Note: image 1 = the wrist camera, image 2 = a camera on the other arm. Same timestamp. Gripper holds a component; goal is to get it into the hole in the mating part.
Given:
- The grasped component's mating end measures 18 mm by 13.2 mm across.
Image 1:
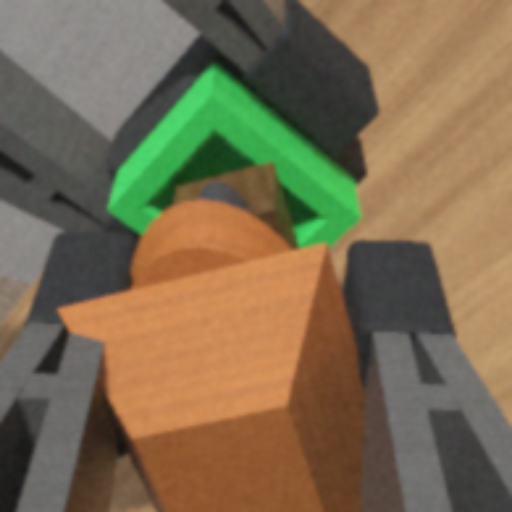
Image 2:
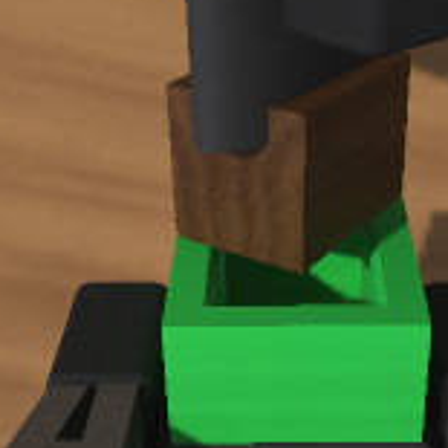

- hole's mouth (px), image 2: [294, 249]
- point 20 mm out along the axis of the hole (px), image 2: [294, 29]
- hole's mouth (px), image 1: [234, 214]
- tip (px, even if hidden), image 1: [244, 229]
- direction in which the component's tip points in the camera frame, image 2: [0.00, 0.82, 0.57]
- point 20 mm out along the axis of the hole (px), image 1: [231, 293]
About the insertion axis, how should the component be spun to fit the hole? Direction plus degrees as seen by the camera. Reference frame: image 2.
CCW 32°
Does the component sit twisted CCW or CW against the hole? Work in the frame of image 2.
It sits twisted 32° CW.
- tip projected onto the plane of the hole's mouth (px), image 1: [244, 221]
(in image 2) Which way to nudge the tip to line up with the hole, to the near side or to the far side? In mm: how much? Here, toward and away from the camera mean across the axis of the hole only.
1.8 mm to the near side
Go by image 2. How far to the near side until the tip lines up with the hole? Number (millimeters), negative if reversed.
1.8
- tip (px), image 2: [293, 218]
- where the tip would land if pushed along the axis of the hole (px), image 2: [293, 240]
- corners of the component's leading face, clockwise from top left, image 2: [182, 238], [285, 172], [396, 200], [303, 273]
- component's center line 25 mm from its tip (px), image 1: [241, 335]
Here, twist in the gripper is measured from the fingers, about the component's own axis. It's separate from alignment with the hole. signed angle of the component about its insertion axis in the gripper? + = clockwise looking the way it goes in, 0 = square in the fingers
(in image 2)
-18°
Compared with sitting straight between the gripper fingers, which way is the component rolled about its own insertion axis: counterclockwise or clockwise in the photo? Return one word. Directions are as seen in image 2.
counterclockwise
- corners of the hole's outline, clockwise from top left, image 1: [215, 136], [319, 220], [252, 284], [149, 207]
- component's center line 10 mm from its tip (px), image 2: [293, 113]
